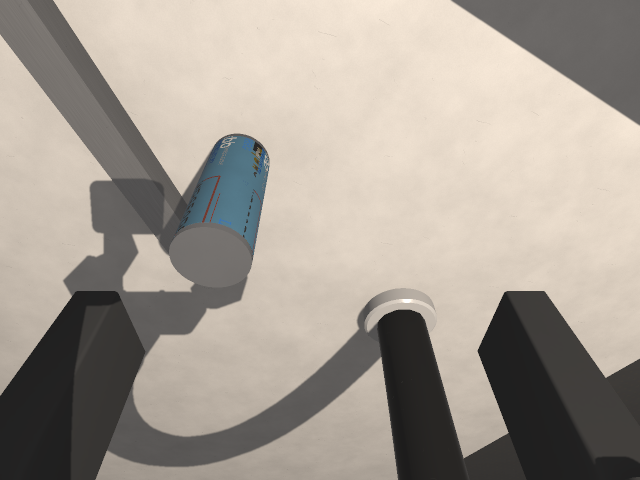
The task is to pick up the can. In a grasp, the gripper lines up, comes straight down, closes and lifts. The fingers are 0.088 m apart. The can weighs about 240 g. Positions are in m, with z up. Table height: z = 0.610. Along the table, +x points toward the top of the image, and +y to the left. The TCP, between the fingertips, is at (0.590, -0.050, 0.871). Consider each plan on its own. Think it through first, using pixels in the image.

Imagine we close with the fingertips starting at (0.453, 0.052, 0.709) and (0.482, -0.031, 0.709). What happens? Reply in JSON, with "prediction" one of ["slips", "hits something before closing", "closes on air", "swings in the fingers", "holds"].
Open fingertips: (185, 270) and (289, 241)
Their height above the table: 0.099 m
Way in: clear.
The fingers overlap it by 0.035 m from their tips.
They meet a corner or a slope.
That's too steep for friction to hold.
Answer: {"prediction": "slips"}

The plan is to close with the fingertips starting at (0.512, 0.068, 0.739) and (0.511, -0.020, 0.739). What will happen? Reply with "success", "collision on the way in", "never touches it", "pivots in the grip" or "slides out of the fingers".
Open fingertips: (126, 236) and (266, 236)
Their height above the table: 0.129 m
Way in: clear.
The fingers overlap it by 0.005 m from their tips.
Width at the pads: 0.052 m
Once gripped, the pads press on it about 10° from head-on.
Weight: about 240 g
Center of mass: (228, 201), 0.015 m horizontally from the middle of where it's gripped
The pads can hold that.
Answer: success
